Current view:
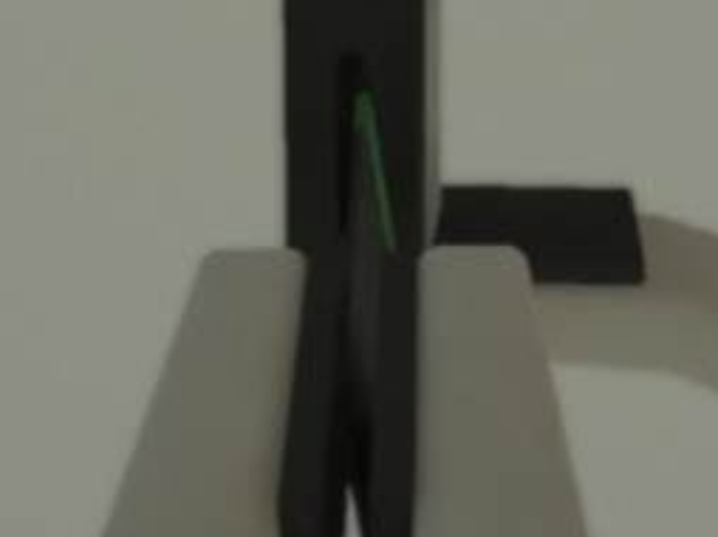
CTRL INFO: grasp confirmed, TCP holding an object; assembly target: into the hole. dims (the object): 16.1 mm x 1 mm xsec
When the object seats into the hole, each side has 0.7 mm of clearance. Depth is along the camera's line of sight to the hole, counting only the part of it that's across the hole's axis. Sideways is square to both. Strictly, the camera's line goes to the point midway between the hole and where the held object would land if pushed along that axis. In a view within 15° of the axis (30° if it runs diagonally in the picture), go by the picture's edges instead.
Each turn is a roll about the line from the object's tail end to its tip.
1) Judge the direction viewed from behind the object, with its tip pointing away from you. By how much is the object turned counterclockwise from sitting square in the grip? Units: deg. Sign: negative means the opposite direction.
+8

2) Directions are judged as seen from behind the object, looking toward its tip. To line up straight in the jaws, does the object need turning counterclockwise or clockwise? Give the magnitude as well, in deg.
8 degrees clockwise

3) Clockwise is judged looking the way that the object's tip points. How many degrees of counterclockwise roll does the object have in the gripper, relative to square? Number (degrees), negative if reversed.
+8

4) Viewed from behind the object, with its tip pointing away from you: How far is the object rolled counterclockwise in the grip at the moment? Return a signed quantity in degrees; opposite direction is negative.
+8
